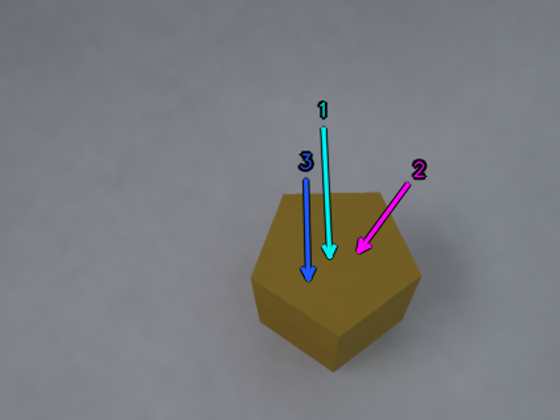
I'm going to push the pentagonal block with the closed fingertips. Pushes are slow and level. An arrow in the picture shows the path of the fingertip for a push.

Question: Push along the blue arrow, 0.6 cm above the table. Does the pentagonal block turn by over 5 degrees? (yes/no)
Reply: yes
